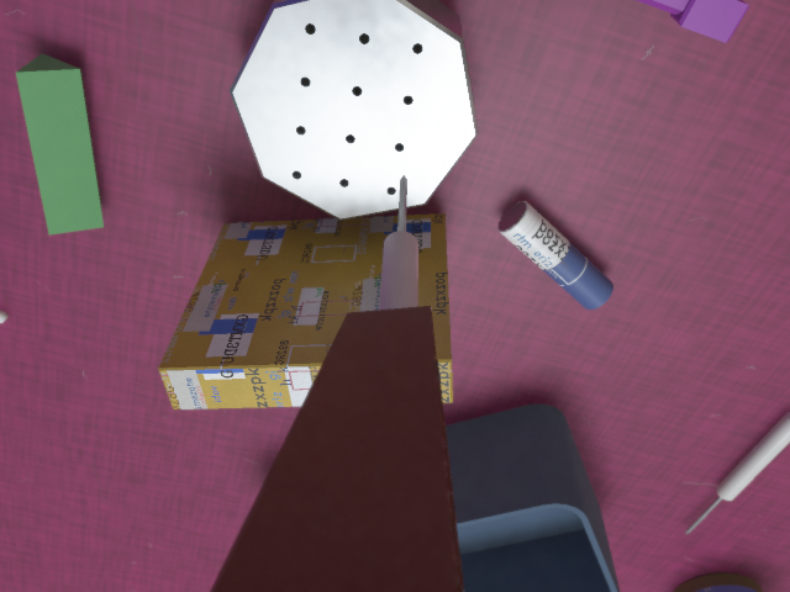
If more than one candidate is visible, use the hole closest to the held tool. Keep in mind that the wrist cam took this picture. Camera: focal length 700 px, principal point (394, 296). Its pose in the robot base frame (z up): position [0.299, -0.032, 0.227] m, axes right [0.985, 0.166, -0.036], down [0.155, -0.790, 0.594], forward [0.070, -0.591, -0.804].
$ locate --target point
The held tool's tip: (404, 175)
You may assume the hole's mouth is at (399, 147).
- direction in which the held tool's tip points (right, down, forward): [0.03, -0.63, 0.77]
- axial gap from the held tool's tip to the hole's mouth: 1.63 cm
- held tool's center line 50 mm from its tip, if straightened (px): (398, 271)
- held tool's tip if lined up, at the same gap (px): (397, 171)
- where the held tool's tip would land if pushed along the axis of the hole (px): (405, 151)

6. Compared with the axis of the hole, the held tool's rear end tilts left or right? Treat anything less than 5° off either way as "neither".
neither

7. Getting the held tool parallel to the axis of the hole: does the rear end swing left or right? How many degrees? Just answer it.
0°

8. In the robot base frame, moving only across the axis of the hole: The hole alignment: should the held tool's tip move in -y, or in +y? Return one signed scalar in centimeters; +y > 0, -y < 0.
0.09

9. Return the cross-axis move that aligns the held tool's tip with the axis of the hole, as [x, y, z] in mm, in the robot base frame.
[-2.0, 0.9, 0.0]

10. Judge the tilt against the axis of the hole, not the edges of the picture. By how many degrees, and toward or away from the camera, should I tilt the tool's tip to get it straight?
3 degrees, away from the camera.

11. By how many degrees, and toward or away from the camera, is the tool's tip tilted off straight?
3 degrees, toward the camera.

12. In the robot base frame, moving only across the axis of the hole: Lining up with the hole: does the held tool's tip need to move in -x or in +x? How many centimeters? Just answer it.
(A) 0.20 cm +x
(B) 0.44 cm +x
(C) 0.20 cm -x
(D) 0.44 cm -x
C

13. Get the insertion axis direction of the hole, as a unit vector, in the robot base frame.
[0.00, 0.00, -1.00]

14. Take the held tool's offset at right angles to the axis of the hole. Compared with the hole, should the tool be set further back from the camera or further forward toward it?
Further forward

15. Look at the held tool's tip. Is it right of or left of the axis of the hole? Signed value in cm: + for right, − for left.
0.19

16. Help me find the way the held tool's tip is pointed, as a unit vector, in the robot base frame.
[-0.01, 0.05, -1.00]
